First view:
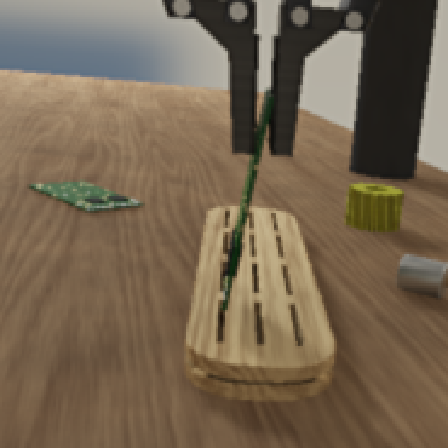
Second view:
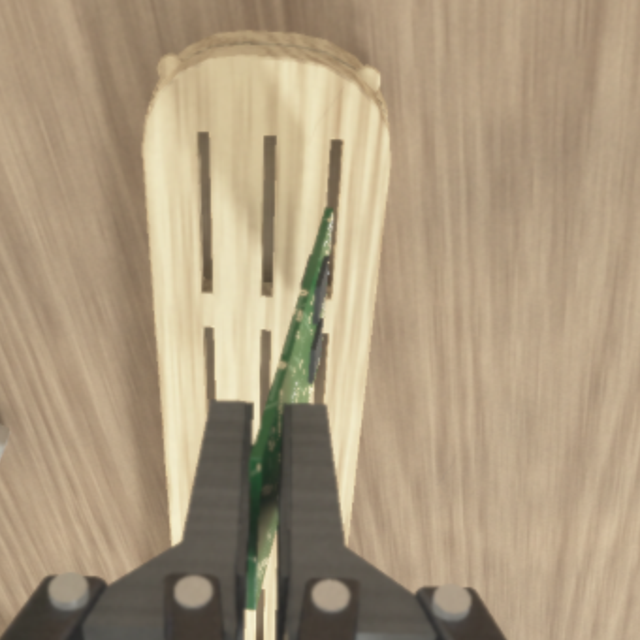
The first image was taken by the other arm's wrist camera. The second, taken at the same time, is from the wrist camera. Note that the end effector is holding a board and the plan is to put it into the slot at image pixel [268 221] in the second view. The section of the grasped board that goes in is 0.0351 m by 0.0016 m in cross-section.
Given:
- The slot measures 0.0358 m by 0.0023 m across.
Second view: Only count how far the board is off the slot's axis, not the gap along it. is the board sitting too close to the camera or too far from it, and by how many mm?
too far from the camera, 10 mm

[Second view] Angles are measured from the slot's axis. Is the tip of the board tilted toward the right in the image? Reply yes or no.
yes

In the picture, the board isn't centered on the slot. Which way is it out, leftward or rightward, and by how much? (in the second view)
Rightward, 11 mm

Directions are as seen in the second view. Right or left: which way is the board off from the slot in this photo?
It's off to the right.
